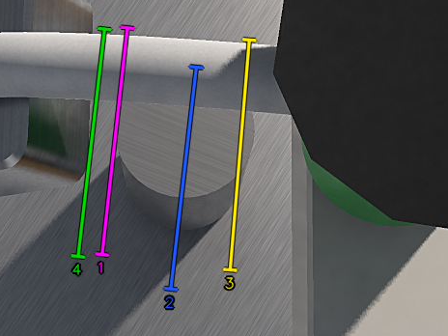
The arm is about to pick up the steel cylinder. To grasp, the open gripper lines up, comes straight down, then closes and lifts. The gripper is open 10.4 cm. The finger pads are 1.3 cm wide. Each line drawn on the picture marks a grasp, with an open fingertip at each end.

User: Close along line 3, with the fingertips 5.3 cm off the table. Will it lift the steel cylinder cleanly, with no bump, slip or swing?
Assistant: No.
